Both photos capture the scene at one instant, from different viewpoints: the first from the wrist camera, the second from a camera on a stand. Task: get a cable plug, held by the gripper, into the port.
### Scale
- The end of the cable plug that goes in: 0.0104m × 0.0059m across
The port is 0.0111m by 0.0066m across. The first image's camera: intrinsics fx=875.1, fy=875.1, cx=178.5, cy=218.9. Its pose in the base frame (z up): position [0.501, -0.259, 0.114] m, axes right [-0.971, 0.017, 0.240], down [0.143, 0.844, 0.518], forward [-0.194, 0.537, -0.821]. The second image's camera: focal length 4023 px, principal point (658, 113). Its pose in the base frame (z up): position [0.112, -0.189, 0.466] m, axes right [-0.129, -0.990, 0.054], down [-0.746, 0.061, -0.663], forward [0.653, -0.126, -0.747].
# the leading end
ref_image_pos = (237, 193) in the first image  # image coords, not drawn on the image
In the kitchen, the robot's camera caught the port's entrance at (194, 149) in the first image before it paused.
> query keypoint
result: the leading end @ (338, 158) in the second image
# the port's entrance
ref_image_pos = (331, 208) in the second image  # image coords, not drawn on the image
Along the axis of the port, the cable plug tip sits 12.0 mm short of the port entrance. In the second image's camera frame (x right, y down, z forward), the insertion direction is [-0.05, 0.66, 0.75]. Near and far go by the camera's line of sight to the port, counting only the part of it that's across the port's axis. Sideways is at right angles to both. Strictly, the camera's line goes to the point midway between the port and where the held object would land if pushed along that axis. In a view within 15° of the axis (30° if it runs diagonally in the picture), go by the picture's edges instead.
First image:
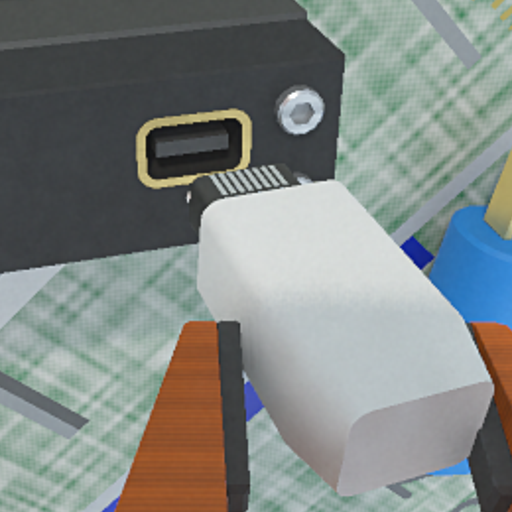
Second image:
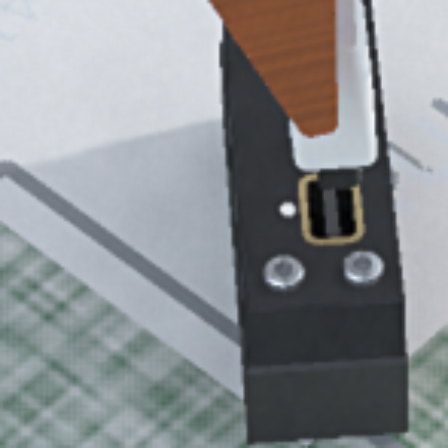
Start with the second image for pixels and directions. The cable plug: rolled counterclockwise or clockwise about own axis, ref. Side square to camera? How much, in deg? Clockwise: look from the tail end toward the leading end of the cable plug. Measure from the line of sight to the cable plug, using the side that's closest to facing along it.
Clockwise, 3°
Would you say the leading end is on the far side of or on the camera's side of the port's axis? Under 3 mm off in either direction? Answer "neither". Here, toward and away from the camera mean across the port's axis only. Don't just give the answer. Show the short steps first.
The second image: leading end at (338, 158), port at (331, 208)
The first image: leading end at (237, 193), port at (194, 149)
Let g be the gap along the axis, d the offset away from the second image's camera, and s the offset to the right in the second image
s ≈ 1.1 mm
In the second image it looks 6.8 mm out along the axis: 0.65 g + 0.76 d = 6.8
In the first image it looks 5.9 mm out along the axis: 0.52 g - 0.42 d - 0.75 s = 5.9
Solving: g = 11.9 mm, d = -1.3 mm
Final answer: neither
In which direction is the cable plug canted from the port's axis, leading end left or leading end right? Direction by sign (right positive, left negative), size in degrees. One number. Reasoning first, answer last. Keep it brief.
Leading end at (338, 158)
10 mm back along its center line: (333, 116)
If it were straight, that would be at (337, 110)
The difference has a component of 4.8 px left
At about 7.33 px/mm, that's 4.8 / 7.33 = 0.7 mm
Its tail end leans asin(0.7 / 10) = 4° that way, so its leading end points right
Final answer: 4
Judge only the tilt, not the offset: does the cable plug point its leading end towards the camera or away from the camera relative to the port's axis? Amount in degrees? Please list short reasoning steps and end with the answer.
If it were straight, the cable plug would be seen about 41° from end-on
It's seen about 35° from end-on
Its tail end leans 41 - 35 = 6° towards the camera, so its leading end points away from the camera
Final answer: Away, 6°
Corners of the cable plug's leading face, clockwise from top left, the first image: (189, 176), (287, 160), (281, 208), (187, 225)
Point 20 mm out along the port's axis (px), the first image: (249, 246)
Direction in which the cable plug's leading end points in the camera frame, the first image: [-0.34, -0.56, 0.76]
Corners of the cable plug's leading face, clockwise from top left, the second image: (315, 129), (357, 126), (361, 187), (318, 191)
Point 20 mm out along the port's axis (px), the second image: (330, 113)
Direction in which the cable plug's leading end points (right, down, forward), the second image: [0.00, 0.58, 0.82]
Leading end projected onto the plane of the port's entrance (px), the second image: (338, 214)
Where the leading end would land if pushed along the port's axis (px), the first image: (205, 139)
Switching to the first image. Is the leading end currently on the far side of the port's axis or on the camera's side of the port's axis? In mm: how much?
Camera's side, 0.3 mm
